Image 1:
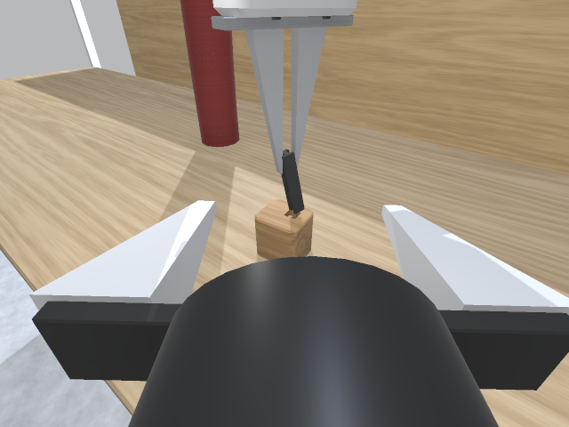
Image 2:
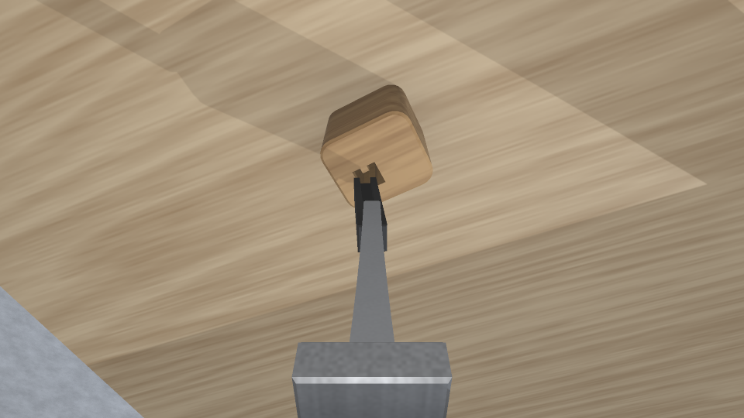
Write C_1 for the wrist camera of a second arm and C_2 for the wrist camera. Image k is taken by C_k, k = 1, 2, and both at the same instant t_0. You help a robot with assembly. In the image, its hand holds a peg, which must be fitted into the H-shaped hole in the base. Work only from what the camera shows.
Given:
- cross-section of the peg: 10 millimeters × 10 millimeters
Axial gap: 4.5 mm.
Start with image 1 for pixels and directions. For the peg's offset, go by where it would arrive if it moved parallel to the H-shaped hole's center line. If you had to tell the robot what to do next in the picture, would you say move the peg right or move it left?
I'd say move it left.

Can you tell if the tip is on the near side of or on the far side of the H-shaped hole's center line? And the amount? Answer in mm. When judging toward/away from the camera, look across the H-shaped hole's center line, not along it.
0.2 mm to the far side

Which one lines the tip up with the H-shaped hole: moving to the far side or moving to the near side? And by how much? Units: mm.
0.2 mm to the near side

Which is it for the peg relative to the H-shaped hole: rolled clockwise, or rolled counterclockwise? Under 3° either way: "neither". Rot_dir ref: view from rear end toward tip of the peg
Clockwise

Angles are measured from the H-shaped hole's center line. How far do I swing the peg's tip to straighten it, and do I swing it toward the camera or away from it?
3°, toward the camera

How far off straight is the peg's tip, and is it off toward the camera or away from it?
3°, away from the camera

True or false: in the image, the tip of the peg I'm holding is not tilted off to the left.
True

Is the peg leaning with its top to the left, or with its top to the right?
Top to the left
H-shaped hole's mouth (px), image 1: [292, 213]
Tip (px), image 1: [296, 209]
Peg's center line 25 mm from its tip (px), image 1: [291, 185]
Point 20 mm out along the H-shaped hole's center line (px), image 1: [293, 194]
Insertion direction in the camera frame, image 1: [0.00, 0.82, 0.57]
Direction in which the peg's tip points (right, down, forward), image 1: [0.18, 0.78, 0.60]
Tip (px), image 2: [364, 187]
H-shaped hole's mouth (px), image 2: [369, 177]
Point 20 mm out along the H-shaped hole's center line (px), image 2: [368, 199]
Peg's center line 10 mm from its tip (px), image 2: [366, 195]
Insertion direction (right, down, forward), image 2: [0.00, -0.52, 0.85]
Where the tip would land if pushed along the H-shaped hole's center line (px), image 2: [365, 183]
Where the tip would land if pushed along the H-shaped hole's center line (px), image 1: [296, 213]

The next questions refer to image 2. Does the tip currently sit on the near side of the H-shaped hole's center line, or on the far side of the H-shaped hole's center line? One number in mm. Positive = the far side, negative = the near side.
+3.2

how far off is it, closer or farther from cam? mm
farther, 3.2 mm

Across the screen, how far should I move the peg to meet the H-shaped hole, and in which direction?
1.8 mm to the right

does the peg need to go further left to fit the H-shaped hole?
no

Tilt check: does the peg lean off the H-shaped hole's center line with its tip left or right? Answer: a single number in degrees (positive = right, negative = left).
-3
